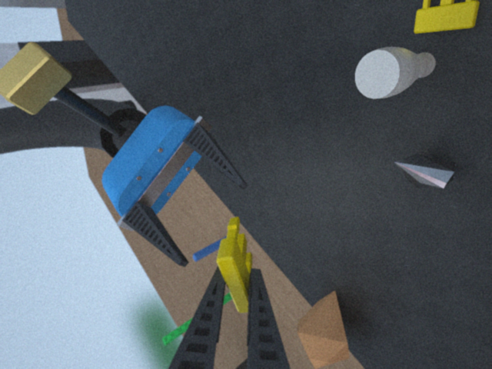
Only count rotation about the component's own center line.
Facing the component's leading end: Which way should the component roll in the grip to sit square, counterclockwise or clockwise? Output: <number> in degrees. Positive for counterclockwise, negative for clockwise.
23
